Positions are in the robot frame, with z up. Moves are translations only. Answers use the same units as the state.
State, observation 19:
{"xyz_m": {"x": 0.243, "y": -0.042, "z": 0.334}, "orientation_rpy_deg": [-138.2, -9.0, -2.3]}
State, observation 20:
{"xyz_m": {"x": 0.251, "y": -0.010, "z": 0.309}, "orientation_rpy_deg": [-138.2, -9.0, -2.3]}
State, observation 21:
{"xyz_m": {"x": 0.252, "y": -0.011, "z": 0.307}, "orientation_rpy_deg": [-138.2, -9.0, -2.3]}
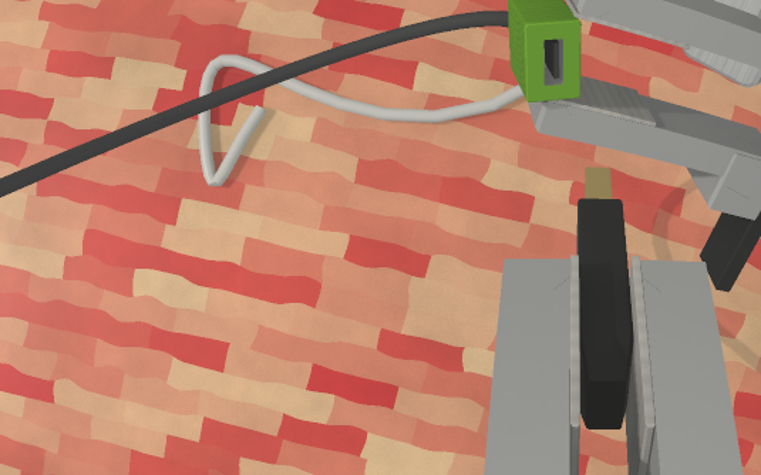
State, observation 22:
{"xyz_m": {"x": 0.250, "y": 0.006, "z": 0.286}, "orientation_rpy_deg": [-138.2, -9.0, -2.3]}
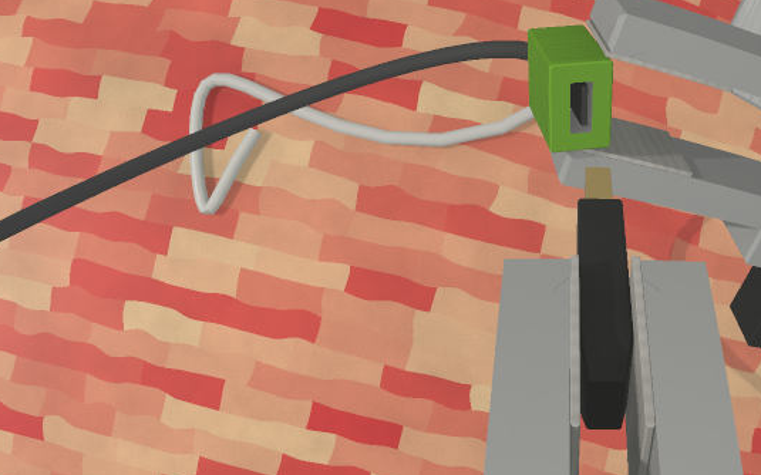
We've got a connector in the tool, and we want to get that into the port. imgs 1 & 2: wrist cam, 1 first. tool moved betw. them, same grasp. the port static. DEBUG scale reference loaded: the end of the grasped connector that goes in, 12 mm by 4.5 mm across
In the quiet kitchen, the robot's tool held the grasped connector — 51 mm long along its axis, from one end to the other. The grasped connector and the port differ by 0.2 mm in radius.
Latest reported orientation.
[-138.2, -9.0, -2.3]
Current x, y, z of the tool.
{"x": 0.250, "y": 0.006, "z": 0.286}
